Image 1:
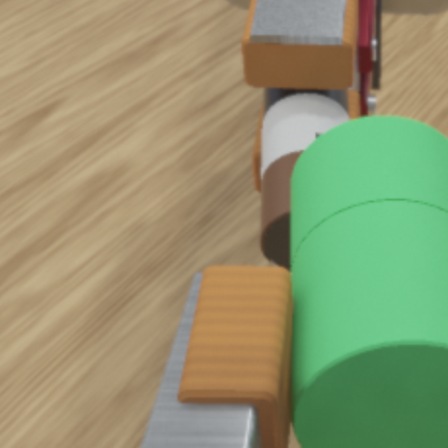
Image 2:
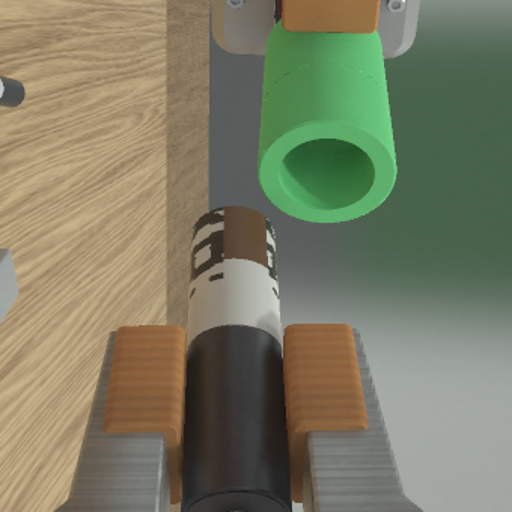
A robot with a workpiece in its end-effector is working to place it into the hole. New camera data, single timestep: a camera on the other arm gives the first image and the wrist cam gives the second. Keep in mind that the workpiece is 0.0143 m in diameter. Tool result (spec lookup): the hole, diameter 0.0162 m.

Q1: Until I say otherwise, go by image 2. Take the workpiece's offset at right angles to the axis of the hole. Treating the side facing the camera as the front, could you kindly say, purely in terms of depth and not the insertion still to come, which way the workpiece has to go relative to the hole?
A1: Toward the front

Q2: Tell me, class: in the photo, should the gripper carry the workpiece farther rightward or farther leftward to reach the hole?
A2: It should carry it farther rightward.

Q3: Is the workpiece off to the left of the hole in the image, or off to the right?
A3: It's off to the left.

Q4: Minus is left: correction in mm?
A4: 15.5 mm

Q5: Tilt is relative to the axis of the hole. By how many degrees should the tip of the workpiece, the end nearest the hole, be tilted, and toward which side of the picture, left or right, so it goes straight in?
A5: 4.3° to the right
